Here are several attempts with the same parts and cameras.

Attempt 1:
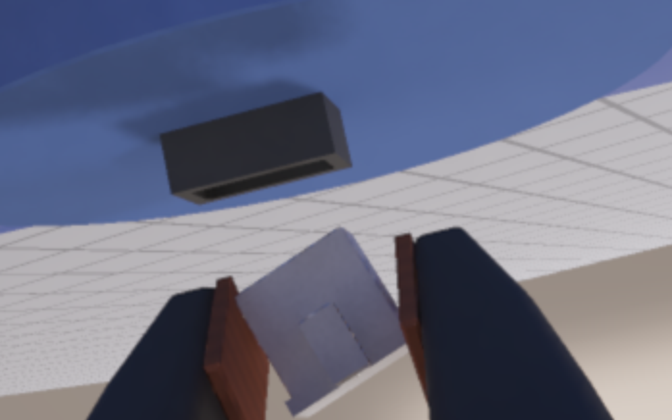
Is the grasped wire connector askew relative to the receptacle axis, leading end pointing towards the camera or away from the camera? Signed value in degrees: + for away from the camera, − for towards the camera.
8
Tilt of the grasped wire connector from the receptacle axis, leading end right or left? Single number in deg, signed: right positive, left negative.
-19
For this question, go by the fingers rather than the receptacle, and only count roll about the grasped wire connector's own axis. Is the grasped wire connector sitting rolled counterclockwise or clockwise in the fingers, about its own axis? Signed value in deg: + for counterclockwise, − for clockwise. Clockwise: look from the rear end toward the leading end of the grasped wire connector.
1
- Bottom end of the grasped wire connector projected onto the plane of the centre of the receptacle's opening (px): (275, 183)

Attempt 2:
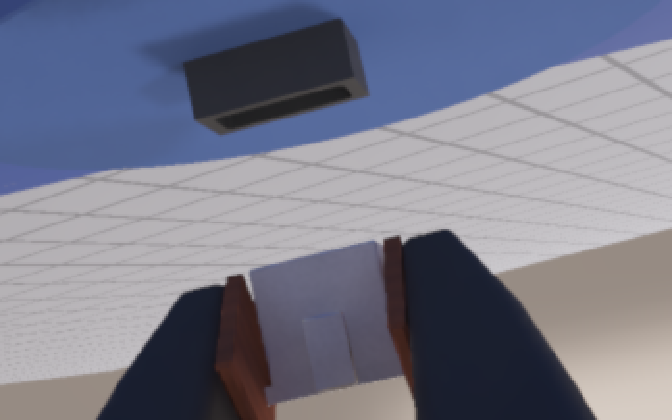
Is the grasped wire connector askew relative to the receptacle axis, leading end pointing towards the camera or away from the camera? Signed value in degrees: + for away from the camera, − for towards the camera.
0
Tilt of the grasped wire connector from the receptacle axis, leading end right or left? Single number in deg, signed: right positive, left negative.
0
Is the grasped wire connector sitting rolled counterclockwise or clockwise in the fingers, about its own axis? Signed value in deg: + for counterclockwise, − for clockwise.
0
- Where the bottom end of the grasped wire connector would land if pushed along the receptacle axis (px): (284, 108)
